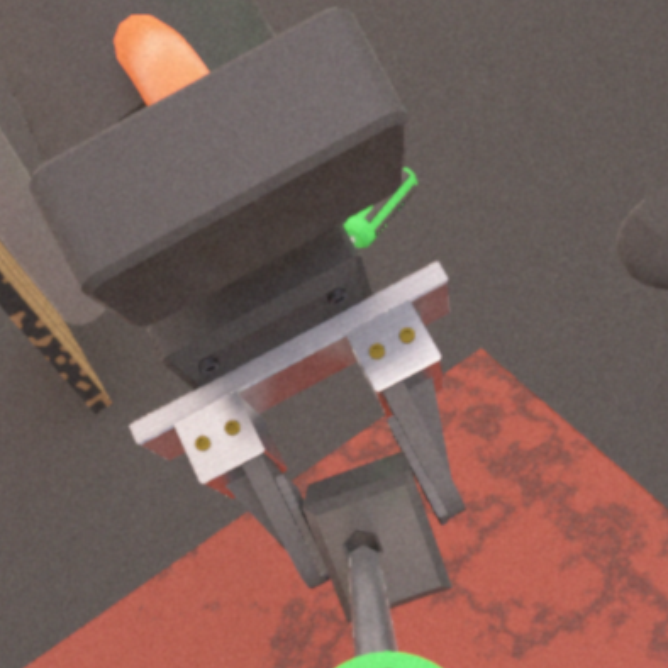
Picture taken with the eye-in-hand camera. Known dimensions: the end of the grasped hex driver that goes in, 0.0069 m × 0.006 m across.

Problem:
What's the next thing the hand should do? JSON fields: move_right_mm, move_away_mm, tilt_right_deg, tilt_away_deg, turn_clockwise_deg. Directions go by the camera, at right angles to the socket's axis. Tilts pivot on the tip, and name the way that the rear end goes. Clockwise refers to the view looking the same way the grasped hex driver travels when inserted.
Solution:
{"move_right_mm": -0.1, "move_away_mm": -0.3, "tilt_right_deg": -2, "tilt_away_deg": 0, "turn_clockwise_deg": -19}
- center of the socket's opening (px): (362,549)
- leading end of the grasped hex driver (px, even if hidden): (363,560)
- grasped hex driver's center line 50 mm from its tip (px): (377,665)
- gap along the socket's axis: 6.4 mm
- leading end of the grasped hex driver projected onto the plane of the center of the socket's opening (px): (363,550)
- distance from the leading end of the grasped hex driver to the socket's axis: 0.3 mm
